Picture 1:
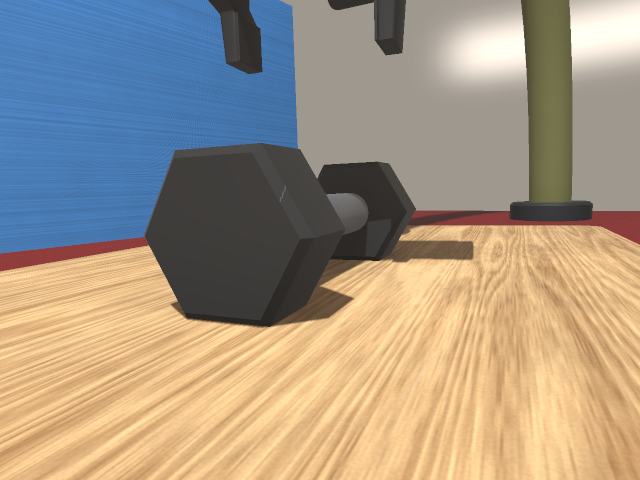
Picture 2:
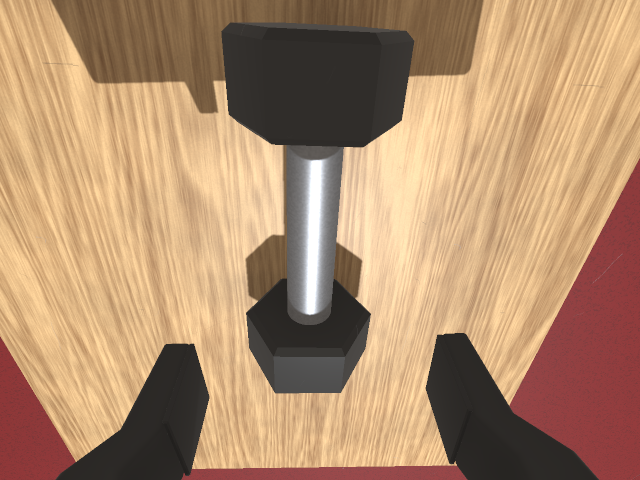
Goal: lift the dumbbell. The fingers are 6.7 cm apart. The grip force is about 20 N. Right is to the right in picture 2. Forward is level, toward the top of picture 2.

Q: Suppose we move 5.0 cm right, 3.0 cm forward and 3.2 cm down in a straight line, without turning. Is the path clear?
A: Yes
